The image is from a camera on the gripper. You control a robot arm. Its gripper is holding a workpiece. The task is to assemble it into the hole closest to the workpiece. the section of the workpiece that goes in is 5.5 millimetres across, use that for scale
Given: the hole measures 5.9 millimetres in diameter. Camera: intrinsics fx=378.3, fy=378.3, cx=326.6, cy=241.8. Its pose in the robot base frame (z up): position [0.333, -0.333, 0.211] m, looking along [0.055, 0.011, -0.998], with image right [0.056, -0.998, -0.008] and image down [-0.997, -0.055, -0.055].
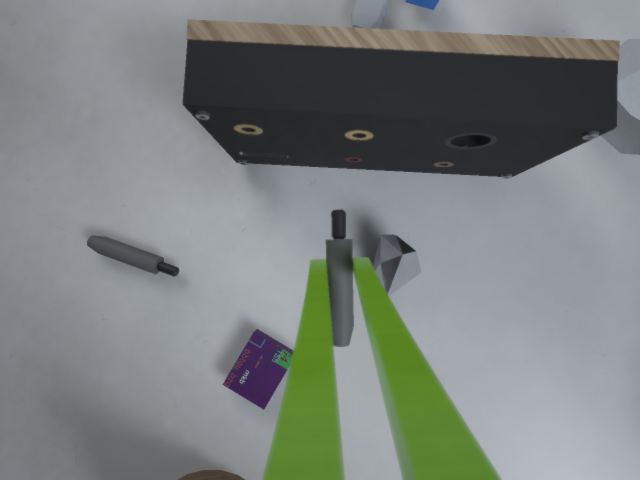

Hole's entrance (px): (359, 135)
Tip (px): (338, 210)
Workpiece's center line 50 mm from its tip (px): (340, 342)
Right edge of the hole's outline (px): (366, 135)
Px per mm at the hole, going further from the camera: 0.8
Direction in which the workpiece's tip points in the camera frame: [-0.02, -1.00, -0.01]
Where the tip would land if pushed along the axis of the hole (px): (342, 126)

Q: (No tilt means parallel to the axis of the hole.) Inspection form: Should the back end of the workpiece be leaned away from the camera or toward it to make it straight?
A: The back end should be leaned 4° toward the camera.

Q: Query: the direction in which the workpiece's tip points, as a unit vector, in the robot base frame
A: [1.00, 0.07, 0.06]

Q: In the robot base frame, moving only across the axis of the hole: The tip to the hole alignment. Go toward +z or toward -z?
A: -z

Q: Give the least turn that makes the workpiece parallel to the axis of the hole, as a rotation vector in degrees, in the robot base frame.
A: [0, 4, -4]

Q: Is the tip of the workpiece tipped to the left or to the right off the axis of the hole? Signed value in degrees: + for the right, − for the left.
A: -4

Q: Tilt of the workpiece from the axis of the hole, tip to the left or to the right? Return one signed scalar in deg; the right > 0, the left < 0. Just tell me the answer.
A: -4

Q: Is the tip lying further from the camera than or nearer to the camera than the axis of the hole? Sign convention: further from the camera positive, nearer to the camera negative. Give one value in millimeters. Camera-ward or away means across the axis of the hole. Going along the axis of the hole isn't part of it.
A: -9

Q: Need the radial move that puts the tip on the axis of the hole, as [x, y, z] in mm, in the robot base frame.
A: [0.0, -6.9, -9.1]
